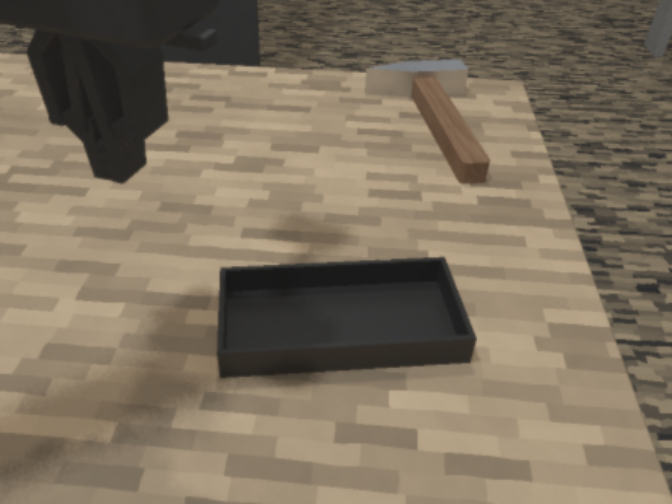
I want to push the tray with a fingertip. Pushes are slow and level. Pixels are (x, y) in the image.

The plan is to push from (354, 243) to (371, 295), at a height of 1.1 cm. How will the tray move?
It slides, and turns clockwise by about 20° (seen from above).
